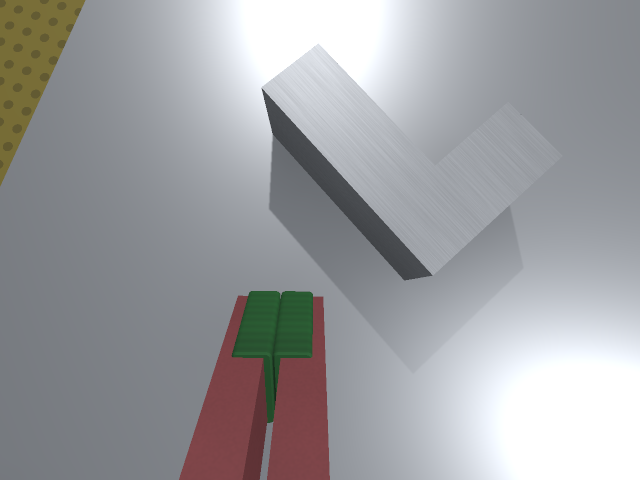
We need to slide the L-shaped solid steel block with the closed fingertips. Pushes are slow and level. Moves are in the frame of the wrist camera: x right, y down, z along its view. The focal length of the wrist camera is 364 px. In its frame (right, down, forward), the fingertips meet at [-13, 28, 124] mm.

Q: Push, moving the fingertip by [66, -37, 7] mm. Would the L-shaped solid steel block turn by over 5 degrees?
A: Yes.
